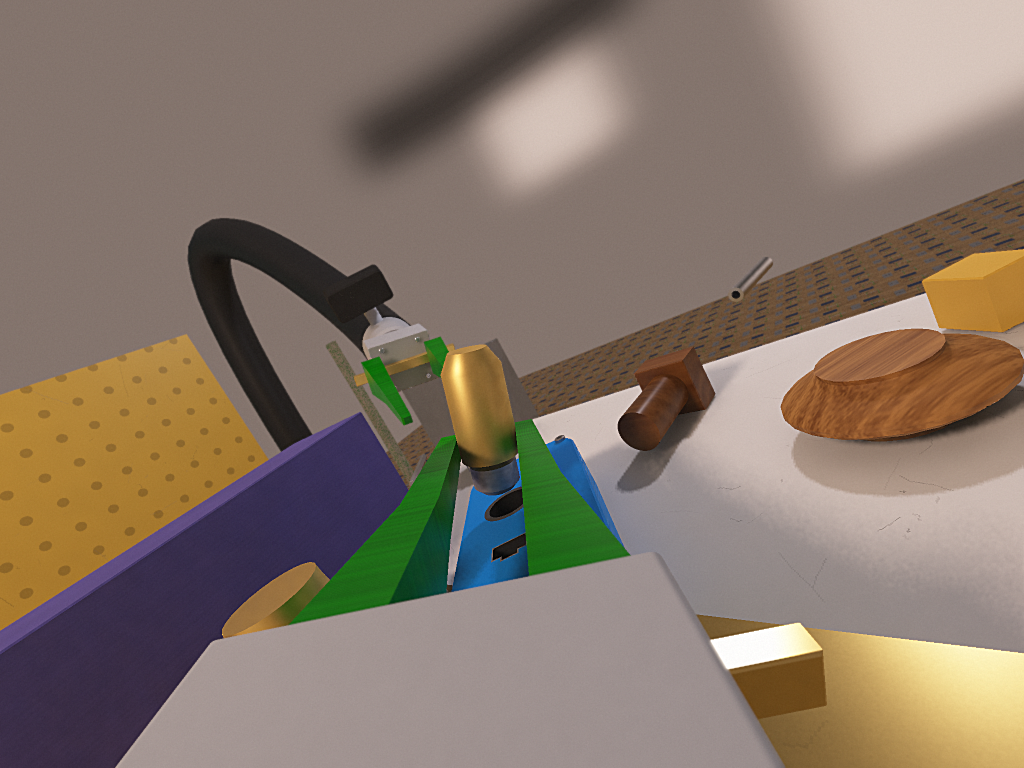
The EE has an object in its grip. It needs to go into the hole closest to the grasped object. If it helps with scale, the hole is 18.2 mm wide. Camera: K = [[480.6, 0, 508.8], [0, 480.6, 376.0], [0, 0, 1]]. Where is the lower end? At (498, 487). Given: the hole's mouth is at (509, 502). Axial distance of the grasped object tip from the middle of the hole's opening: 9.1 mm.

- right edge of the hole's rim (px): (529, 490)
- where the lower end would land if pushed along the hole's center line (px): (509, 506)
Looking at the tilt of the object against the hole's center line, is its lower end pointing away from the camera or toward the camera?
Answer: away
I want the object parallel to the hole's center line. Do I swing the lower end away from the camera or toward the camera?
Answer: toward
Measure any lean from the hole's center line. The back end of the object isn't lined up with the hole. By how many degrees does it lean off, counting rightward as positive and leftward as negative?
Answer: +15°
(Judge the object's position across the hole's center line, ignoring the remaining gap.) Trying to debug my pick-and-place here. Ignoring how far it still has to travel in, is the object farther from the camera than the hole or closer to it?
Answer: Closer
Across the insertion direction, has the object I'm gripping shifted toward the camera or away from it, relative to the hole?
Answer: It has shifted toward the camera.
